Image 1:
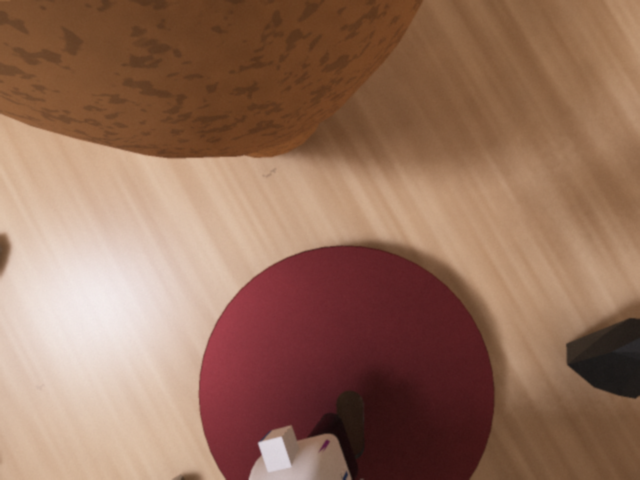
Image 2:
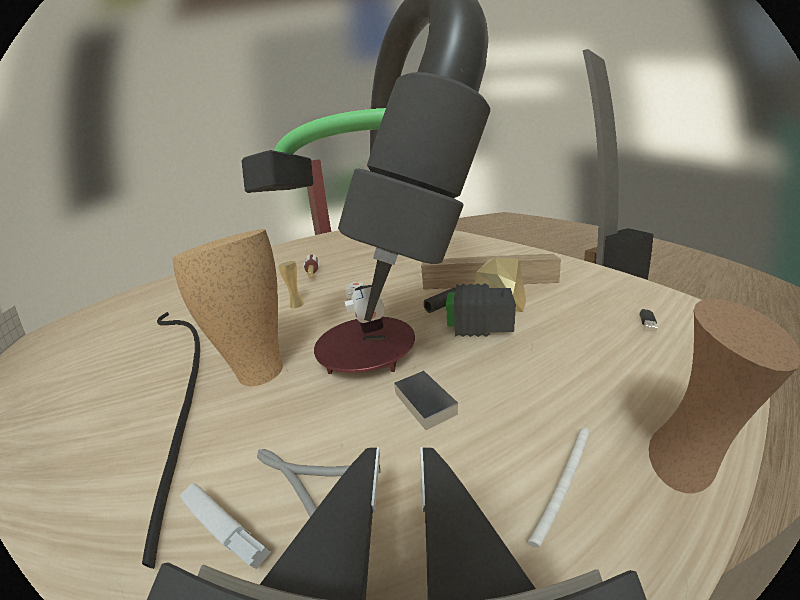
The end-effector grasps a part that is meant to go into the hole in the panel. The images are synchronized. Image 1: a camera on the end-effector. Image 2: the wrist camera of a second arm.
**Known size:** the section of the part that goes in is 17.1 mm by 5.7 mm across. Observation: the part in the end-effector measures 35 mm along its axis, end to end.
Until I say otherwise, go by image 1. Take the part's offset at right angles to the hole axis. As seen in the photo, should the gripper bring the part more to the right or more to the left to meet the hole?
It should bring it more to the right.
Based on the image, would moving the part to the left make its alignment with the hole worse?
Yes
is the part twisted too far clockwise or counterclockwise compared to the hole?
counterclockwise
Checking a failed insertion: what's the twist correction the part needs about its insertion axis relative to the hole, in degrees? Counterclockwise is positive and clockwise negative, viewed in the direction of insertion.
-19°
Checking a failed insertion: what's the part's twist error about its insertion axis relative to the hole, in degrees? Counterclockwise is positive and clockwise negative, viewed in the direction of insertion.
19°
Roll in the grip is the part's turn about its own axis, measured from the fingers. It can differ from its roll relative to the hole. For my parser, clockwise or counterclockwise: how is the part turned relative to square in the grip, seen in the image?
counterclockwise
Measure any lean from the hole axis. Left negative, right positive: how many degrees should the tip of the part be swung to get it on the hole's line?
-17°
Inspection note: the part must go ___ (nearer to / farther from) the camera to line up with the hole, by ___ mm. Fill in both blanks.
Nearer to, 0.8 mm
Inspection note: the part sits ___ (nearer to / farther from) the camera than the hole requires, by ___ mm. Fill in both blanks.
Farther from, 0.8 mm
